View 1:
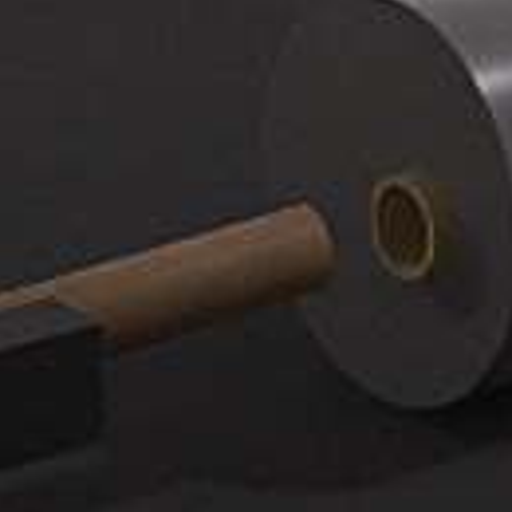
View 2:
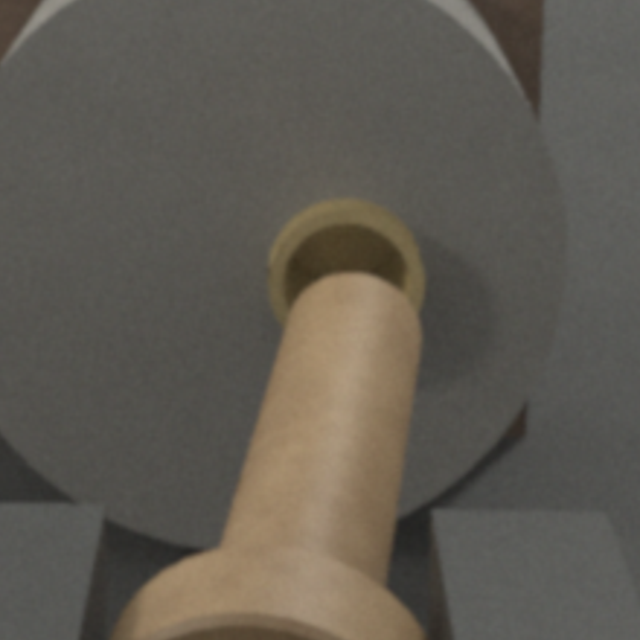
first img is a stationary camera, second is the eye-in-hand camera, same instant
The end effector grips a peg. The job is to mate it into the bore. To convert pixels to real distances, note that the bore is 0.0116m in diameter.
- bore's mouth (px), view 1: (401, 227)
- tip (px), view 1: (313, 246)
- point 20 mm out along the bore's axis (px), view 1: (280, 259)
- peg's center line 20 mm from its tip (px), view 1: (175, 289)
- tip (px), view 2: (354, 335)
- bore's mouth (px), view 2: (346, 284)
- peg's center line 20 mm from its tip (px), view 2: (327, 455)
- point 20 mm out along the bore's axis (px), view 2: (354, 365)
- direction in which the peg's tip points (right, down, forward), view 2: [0.13, -0.28, 0.95]
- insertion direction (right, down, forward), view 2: [0.00, -0.18, 0.98]
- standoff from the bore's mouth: 14.9 mm
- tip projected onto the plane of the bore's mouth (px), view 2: (348, 277)
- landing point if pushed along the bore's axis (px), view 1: (401, 223)
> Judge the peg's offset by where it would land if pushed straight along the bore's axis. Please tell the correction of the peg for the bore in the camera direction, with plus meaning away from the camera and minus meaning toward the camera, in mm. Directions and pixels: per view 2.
+0.6 mm
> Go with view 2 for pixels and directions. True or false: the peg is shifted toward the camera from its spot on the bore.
True
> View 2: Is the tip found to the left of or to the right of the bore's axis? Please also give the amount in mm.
0.2 mm right
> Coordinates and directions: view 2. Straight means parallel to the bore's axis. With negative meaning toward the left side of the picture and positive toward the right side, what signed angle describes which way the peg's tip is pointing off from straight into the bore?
+8°
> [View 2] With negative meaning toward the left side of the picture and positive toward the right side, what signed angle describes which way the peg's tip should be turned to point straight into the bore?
-8°
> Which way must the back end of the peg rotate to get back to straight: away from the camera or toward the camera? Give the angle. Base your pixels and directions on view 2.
Toward the camera, 5°
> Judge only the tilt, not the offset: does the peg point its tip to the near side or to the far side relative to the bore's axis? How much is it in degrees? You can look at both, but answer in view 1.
9° to the near side
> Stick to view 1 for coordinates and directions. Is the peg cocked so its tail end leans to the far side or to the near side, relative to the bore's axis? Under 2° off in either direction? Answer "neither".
far side
